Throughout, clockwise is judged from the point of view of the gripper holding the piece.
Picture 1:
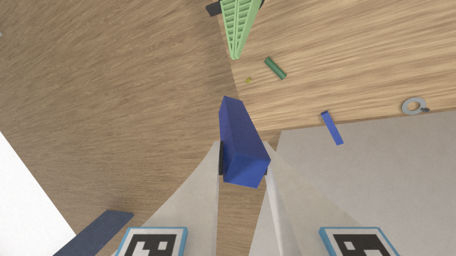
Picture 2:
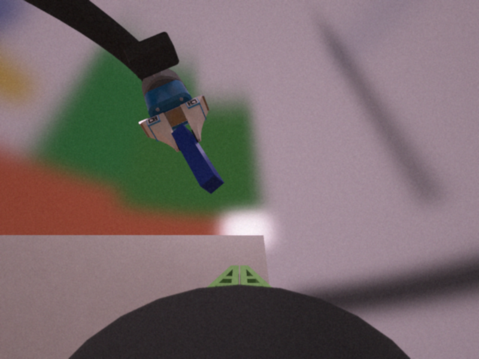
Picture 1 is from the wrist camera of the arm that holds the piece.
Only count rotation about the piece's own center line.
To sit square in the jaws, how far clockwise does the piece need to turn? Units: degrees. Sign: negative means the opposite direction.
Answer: -17.8
